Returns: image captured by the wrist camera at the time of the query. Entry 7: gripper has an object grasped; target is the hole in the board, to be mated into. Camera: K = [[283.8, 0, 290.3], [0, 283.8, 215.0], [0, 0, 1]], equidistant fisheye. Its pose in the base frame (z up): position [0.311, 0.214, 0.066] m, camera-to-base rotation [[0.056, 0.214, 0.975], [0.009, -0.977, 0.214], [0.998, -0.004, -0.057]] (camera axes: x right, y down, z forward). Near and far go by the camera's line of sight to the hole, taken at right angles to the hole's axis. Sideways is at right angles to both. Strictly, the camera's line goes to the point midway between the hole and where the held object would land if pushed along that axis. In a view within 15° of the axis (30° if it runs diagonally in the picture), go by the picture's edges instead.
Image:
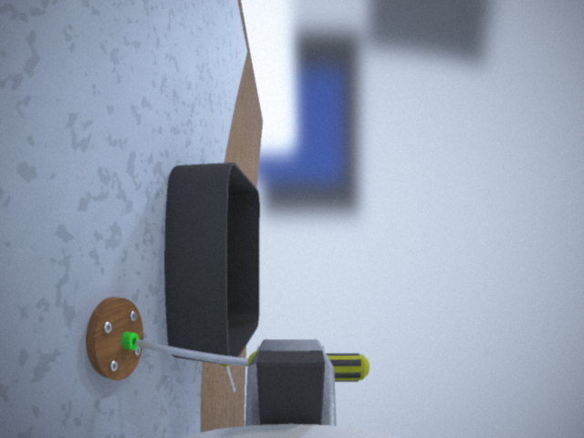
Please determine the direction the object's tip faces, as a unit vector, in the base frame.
[0.00, 0.04, -1.00]
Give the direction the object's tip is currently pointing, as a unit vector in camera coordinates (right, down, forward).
[-1.00, -0.03, 0.06]
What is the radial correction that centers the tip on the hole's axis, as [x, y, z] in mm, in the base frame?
[0.0, 0.1, 0.0]
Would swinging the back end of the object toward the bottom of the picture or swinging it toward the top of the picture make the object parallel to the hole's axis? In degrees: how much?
2 degrees up
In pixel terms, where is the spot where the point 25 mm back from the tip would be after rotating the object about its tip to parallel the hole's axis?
(172, 349)
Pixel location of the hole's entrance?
(134, 342)
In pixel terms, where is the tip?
(136, 342)
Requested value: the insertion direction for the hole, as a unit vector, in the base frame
[0.00, 0.00, -1.00]
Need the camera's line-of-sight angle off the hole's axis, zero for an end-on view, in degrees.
57
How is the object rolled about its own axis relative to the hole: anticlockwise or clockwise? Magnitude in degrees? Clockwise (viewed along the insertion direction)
Unclear from this view: somewhere between 38 degrees clockwise and 19 degrees anticlockwise. I'd look again from closer, or from another side.
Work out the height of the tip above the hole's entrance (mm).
2
